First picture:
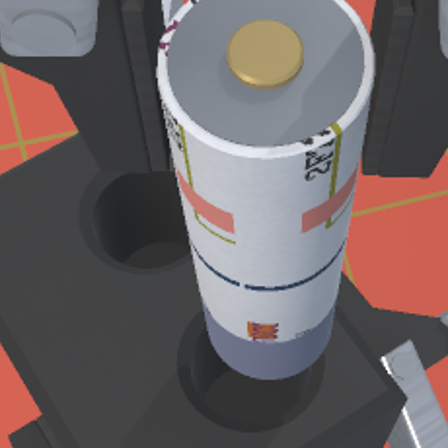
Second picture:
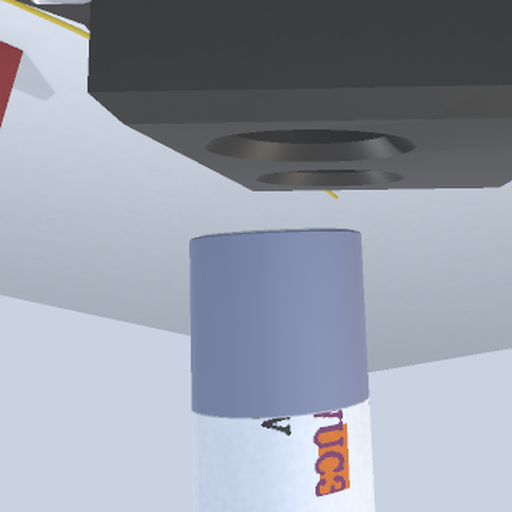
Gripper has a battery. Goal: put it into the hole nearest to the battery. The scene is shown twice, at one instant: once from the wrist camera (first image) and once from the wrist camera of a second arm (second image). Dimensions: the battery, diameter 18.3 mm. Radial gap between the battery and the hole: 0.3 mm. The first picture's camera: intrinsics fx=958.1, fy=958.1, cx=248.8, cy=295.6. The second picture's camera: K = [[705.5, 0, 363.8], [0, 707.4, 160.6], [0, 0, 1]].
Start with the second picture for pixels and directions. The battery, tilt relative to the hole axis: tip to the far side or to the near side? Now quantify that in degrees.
far side, 2°

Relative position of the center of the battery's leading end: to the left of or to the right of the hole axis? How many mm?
left, 3.8 mm

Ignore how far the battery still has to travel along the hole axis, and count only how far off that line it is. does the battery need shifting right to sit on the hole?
yes

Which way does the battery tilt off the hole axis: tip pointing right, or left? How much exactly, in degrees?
left, 2°

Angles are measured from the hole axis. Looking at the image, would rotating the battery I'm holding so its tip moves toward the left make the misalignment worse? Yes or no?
Yes

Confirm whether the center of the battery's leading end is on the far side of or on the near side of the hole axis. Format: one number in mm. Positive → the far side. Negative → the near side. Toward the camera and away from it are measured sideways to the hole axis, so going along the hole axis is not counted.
1.4

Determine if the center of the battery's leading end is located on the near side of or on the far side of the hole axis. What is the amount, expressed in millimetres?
far side, 1.4 mm

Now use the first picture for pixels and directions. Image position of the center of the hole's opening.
(250, 360)

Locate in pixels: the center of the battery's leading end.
(269, 320)

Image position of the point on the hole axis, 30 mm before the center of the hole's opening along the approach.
(249, 280)

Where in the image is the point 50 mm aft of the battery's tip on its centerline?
(266, 149)

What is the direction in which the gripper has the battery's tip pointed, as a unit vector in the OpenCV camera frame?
[0.02, 0.36, 0.93]

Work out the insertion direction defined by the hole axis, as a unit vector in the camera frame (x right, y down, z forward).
[0.01, 0.39, 0.92]

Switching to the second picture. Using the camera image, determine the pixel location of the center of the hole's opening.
(311, 148)

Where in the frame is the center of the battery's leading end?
(276, 234)

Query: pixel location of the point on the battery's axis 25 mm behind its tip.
(284, 479)

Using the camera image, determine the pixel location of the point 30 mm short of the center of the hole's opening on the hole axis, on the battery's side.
(312, 437)

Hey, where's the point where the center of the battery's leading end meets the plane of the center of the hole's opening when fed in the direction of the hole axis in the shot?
(276, 150)

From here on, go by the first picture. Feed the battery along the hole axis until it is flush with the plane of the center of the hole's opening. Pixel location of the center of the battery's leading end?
(268, 342)

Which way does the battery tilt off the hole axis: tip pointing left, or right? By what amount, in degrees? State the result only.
right, 1°
